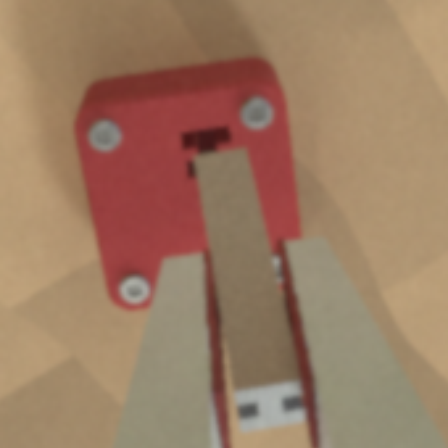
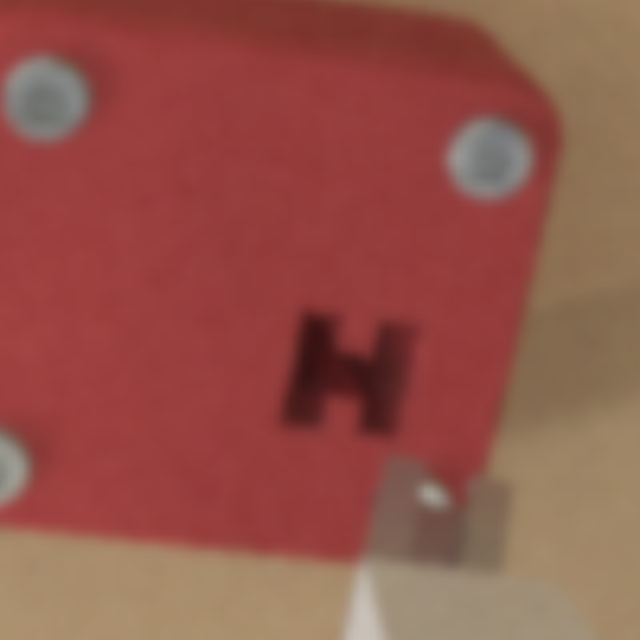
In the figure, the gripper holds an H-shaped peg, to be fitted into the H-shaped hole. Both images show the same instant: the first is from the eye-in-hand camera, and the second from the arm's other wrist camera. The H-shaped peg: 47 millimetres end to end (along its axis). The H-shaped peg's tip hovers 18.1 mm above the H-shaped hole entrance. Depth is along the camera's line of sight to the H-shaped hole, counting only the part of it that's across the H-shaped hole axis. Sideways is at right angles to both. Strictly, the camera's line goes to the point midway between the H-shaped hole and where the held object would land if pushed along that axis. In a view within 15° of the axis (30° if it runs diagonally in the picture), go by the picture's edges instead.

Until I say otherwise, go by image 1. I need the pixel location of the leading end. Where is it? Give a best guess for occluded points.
x=222, y=172

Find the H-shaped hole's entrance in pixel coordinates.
x=207, y=152

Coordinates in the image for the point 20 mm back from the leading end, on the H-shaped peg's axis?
x=240, y=257

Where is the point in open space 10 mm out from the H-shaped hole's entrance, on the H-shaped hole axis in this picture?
x=209, y=172

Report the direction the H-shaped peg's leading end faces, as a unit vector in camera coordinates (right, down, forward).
[-0.11, -0.68, 0.72]

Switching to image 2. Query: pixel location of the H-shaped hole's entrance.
x=351, y=376

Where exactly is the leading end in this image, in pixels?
x=437, y=524

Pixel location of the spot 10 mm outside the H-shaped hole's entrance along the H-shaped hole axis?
x=378, y=435

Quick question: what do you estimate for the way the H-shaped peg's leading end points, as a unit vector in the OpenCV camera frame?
[0.24, -0.33, 0.91]

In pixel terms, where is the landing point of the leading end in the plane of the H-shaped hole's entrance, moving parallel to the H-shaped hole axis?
x=382, y=411

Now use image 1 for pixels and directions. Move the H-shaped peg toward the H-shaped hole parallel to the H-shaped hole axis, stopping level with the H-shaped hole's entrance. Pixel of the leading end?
x=218, y=135

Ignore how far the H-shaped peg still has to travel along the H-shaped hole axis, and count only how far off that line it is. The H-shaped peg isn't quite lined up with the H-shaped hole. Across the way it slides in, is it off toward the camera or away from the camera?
toward

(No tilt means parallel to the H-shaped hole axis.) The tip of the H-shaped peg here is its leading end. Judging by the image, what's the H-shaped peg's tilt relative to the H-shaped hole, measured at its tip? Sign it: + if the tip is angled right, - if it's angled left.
-4°

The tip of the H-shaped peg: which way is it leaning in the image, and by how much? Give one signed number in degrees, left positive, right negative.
4°

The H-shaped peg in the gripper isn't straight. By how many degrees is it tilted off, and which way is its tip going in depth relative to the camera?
17°, tip toward the camera

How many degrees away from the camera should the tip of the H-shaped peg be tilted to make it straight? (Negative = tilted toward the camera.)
17°

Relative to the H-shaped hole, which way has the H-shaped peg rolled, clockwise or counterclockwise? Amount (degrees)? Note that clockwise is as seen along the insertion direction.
0°
